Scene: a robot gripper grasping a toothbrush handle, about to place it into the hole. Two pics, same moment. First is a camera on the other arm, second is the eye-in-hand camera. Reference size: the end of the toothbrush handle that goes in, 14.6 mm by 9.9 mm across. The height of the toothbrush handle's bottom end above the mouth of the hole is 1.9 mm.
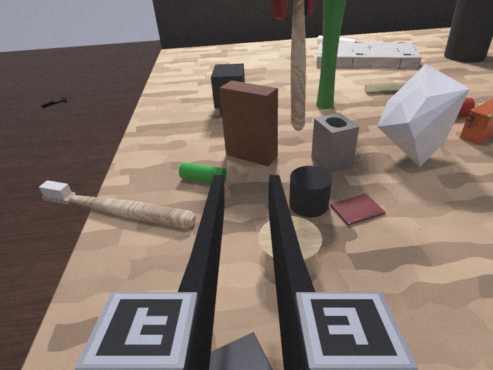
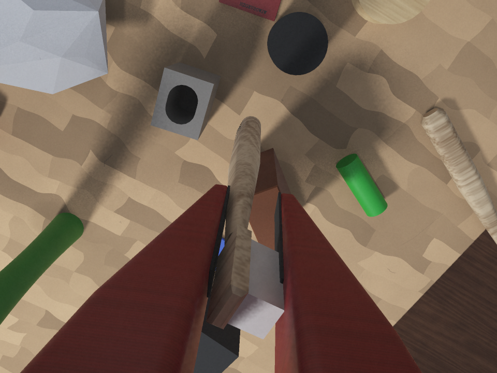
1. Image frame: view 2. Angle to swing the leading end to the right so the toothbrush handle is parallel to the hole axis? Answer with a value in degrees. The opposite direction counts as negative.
-1
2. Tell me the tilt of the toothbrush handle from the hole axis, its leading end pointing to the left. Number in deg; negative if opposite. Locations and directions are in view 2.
-1
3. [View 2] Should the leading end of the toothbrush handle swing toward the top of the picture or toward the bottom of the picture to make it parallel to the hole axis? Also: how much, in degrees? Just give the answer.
Down, 3°
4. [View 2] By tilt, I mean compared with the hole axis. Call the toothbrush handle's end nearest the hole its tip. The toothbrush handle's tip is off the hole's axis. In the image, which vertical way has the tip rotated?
Up
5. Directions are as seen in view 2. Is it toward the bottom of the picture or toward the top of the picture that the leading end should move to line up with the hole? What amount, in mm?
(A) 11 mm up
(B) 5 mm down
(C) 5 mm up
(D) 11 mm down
A
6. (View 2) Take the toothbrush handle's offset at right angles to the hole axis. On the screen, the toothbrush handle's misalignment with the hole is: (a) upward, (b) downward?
(b) downward
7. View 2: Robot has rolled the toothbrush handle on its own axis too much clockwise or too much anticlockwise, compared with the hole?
clockwise
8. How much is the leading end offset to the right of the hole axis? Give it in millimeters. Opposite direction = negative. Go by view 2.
34
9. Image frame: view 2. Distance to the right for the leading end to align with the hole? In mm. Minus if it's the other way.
-34
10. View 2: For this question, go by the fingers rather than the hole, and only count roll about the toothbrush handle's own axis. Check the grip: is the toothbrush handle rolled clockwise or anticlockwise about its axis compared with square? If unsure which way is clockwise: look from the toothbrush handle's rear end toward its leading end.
Clockwise
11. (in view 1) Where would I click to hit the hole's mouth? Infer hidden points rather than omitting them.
(336, 122)
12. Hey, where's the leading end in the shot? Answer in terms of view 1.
(297, 128)
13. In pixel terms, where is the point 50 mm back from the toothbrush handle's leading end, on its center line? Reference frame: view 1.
(298, 65)
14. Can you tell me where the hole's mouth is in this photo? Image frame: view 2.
(181, 105)
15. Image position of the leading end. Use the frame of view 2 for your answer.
(248, 127)
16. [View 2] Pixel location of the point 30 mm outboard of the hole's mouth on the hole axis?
(169, 116)
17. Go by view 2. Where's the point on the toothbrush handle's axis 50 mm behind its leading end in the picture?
(244, 162)
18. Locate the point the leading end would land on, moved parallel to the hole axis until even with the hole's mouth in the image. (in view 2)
(249, 127)
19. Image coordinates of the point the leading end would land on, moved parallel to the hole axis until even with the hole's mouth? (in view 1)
(297, 130)
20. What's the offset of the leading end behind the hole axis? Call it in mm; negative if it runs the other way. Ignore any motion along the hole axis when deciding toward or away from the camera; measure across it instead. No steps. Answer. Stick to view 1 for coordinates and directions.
-18
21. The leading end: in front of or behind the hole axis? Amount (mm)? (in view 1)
In front, 18 mm
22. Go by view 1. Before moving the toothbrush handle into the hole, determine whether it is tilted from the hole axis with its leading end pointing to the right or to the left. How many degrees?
Right, 2°
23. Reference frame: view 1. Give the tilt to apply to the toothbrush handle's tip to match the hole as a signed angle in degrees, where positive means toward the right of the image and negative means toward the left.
-2°
